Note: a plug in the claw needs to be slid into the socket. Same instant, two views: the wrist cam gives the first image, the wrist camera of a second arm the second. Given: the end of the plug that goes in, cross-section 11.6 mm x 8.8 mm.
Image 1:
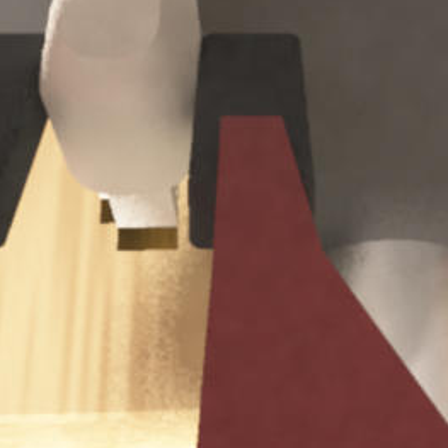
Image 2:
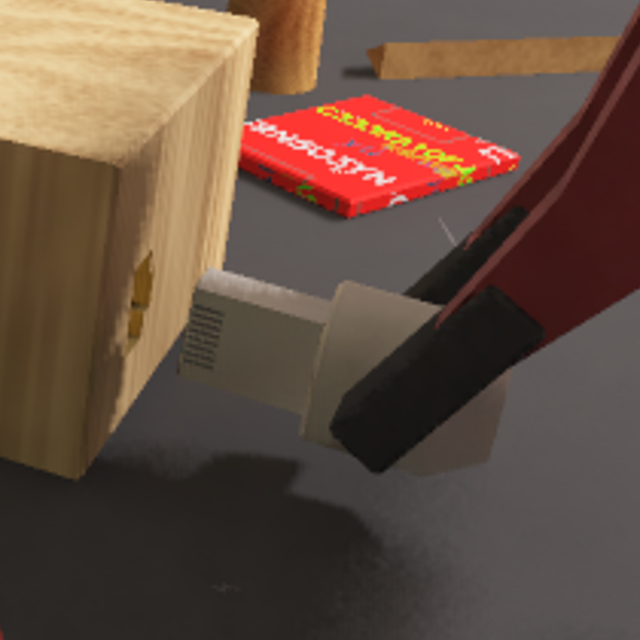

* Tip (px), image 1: (151,178)
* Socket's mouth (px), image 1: (149,200)
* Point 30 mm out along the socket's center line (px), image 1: (122,78)
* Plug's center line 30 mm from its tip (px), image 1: (118,31)
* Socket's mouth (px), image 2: (138,304)
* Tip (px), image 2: (191,320)
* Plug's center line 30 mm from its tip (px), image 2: (456,399)
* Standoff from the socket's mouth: 7 mm
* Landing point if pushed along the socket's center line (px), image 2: (136,306)
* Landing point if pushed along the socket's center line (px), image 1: (155,201)
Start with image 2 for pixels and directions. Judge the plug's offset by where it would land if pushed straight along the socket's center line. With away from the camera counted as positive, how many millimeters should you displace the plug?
1 mm
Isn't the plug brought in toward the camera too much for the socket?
Yes
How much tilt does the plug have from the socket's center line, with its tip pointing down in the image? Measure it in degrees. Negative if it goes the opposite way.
-2
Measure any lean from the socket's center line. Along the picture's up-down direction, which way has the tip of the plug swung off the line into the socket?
Upward
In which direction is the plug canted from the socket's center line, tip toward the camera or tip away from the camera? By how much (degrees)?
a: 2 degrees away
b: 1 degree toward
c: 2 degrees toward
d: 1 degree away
c
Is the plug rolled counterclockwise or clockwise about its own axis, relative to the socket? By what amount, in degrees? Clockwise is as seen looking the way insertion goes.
Clockwise, 1 degree
